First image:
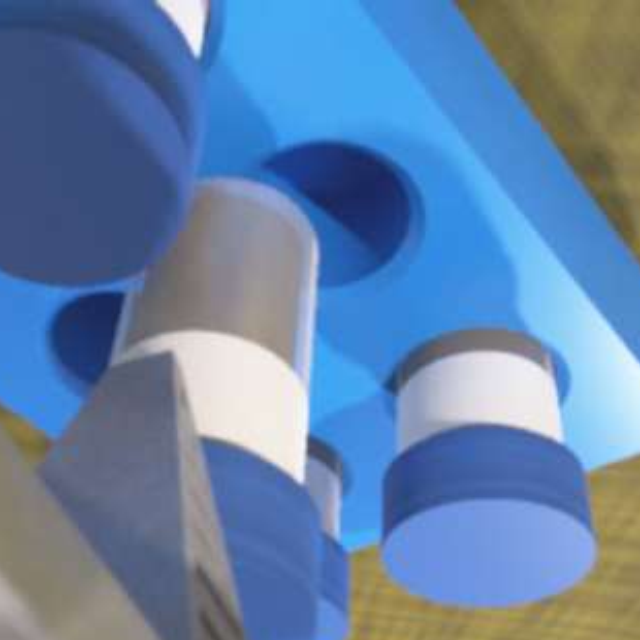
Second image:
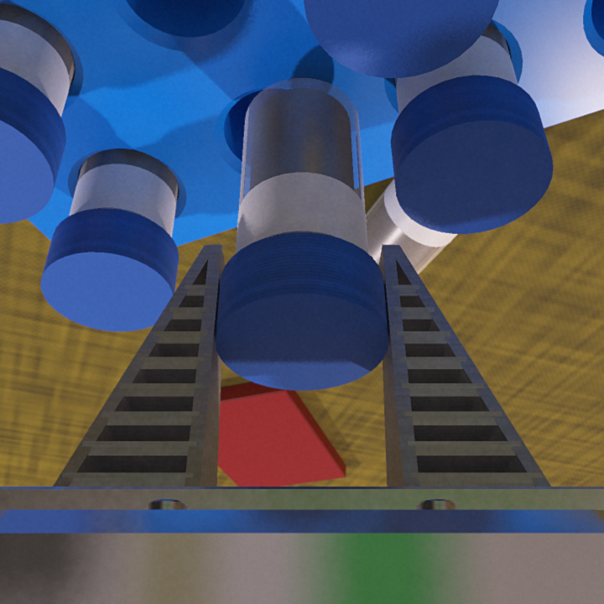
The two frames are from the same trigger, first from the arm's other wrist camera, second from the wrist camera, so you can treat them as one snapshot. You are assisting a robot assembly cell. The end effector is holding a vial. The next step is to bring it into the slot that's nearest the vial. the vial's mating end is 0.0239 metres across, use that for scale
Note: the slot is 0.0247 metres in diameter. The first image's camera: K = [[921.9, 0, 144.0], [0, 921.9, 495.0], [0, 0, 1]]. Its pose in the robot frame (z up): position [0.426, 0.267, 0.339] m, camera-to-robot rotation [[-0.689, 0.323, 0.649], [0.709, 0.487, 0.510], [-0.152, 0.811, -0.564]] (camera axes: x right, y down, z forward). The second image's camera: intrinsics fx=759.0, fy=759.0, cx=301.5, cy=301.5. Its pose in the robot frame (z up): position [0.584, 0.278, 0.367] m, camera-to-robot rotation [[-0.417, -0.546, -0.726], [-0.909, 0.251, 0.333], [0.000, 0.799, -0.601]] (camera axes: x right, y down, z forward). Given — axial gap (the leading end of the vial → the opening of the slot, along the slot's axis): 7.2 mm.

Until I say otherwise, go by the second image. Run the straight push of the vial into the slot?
No. Shift the vial 5.3 mm left and 10.9 mm farther from the camera. Then slide it straight in.
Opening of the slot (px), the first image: (318, 231)
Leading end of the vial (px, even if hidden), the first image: (228, 248)
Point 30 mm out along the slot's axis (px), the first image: (307, 392)
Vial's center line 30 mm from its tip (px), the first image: (202, 419)
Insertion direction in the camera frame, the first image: [0.15, -0.81, 0.56]
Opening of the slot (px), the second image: (277, 138)
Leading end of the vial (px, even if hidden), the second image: (301, 122)
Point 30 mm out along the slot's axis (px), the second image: (274, 237)
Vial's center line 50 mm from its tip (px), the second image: (301, 314)
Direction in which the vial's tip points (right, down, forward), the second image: [0.00, -0.80, 0.60]
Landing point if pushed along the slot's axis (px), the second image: (301, 100)
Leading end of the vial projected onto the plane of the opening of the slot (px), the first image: (233, 214)
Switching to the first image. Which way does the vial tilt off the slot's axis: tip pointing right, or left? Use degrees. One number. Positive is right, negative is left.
0
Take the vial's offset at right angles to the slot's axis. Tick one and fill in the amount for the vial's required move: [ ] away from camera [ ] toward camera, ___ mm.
Away from camera, 1.7 mm
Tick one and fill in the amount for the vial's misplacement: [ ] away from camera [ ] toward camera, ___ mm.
Toward camera, 1.7 mm
